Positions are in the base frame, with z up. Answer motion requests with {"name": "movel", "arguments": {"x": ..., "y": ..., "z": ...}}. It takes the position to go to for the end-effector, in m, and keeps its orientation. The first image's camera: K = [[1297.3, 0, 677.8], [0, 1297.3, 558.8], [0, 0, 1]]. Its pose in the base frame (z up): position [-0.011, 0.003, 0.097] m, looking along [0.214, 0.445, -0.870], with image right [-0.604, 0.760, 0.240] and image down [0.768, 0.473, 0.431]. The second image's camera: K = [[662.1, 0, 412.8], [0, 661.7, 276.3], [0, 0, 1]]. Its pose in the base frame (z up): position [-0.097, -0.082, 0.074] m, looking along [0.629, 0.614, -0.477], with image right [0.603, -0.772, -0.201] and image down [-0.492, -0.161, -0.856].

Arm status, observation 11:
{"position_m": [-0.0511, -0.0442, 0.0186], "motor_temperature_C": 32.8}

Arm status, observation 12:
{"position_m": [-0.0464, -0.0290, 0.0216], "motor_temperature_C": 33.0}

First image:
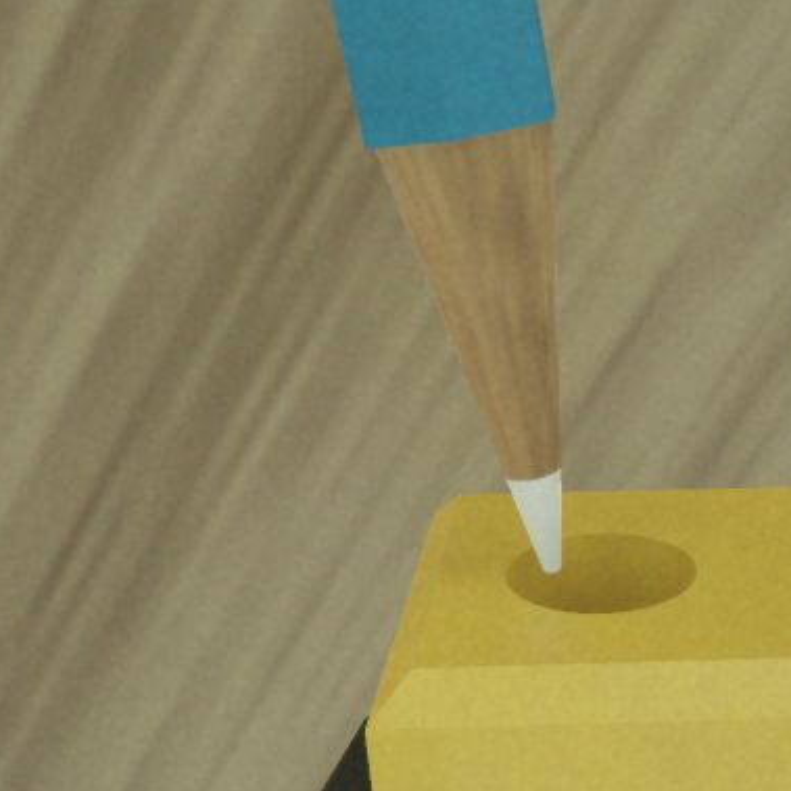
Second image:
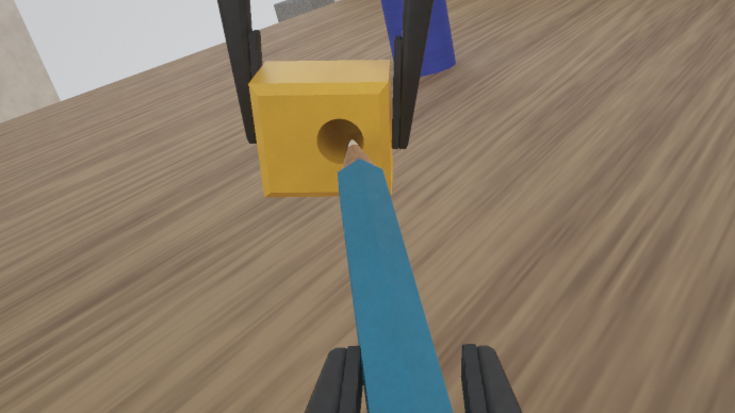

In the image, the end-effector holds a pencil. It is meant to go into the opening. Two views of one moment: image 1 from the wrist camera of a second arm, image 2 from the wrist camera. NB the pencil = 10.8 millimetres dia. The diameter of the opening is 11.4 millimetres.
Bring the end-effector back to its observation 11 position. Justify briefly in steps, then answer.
Now at [-0.0464, -0.0290, 0.0216]
Move by [-0.0047, -0.0152, -0.0030]
x: -0.0464 - 0.0047 = -0.0511
y: -0.0290 - 0.0152 = -0.0442
z: 0.0216 - 0.0030 = 0.0186
Answer: {"name": "movel", "arguments": {"x": -0.0511, "y": -0.0442, "z": 0.0186}}
